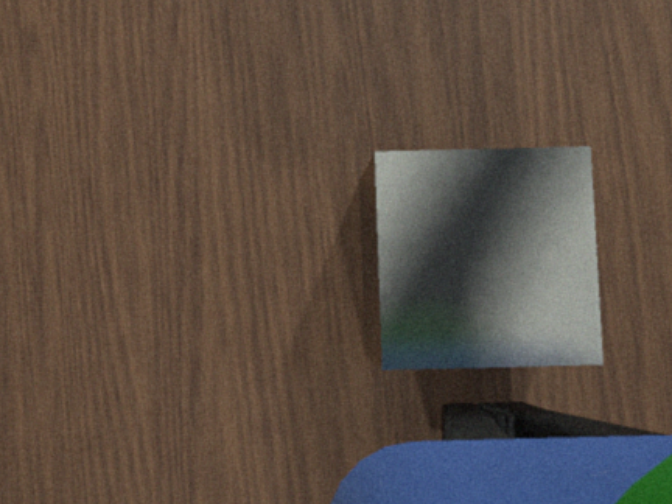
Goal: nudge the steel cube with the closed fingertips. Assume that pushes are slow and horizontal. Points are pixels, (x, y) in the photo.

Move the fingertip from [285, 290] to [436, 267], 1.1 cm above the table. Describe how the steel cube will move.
It slides along with almost no turn.

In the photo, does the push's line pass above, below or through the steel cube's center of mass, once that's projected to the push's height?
Through it

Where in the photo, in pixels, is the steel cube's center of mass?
[466, 261]

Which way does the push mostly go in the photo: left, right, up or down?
right
